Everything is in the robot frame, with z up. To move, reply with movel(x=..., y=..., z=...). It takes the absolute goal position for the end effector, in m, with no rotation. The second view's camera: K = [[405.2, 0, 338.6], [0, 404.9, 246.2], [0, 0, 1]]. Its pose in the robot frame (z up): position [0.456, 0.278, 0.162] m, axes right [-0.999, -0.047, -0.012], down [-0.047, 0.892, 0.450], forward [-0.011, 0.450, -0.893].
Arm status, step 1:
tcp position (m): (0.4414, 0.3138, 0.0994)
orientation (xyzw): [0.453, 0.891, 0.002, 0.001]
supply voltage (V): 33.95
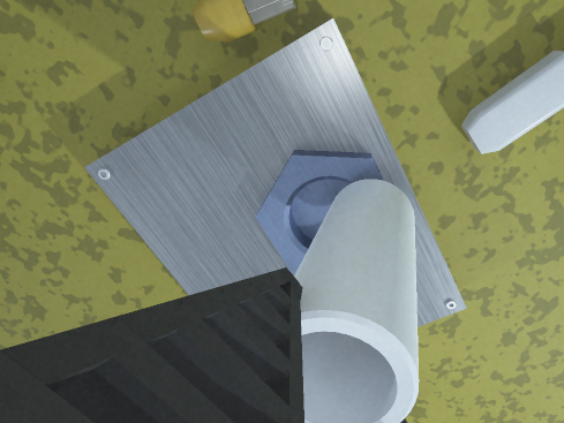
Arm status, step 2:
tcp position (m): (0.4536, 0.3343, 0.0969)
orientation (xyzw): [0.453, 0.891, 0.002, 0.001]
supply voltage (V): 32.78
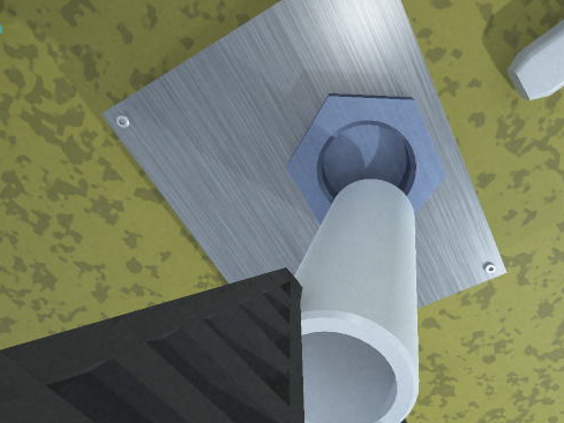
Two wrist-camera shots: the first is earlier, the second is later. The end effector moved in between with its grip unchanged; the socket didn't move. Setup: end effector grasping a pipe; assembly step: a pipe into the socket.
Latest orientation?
[0.453, 0.891, 0.002, 0.001]
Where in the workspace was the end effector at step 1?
(0.4414, 0.3138, 0.0994)
